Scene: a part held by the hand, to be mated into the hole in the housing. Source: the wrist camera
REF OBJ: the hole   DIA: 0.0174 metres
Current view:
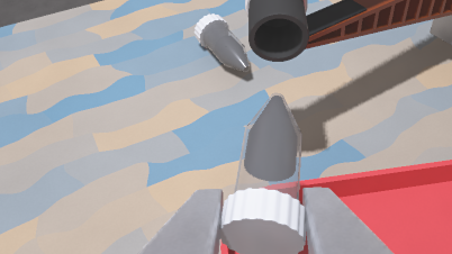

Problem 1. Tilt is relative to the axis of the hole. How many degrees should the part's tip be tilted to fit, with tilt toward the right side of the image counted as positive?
-7°

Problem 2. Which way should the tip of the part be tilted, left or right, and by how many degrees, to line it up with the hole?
Left, 7 degrees

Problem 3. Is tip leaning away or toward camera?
toward

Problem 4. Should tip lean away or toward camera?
away

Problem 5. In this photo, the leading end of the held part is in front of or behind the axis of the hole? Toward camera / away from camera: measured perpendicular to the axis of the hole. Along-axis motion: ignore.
Behind

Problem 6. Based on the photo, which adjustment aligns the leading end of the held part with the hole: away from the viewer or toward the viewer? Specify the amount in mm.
Toward, 2.5 mm

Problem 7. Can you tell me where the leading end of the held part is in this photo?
(277, 97)

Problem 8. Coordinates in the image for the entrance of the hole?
(278, 39)

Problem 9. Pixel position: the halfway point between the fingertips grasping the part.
(262, 194)

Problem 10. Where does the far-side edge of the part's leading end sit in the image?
(277, 101)

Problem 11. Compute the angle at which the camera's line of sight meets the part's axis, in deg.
47°

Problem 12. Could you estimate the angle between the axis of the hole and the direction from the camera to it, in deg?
36°

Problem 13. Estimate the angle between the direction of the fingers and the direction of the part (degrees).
22°

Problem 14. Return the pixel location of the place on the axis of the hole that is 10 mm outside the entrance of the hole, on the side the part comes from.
(280, 56)

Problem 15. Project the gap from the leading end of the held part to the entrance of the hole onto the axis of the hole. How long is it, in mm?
27.4 mm

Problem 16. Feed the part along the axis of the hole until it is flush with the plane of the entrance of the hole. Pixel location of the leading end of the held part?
(274, 44)
